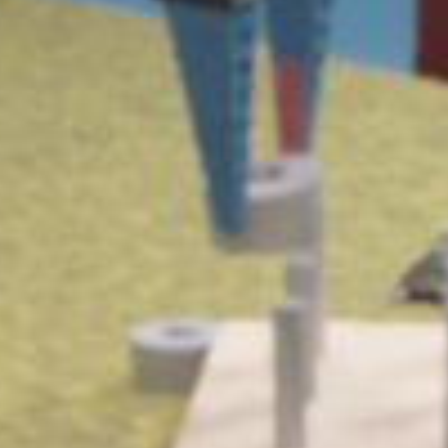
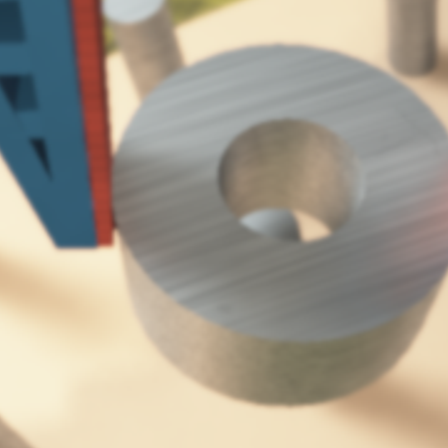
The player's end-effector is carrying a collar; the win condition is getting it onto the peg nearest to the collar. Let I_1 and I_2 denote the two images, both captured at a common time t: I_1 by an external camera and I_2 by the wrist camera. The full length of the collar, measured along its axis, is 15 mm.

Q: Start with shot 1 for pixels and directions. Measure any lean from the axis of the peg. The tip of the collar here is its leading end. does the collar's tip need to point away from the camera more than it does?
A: no

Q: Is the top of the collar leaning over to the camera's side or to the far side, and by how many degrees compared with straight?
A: To the camera's side, 8 degrees.

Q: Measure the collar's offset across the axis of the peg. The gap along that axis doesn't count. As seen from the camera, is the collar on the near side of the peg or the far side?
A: far

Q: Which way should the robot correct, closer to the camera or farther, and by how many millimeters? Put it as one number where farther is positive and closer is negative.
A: -1 mm

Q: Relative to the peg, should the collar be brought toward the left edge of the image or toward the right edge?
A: It should be brought toward the right edge.

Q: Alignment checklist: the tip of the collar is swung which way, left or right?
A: right

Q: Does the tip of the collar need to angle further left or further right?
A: Further left

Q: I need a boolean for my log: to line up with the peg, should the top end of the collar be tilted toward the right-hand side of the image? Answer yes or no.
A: yes
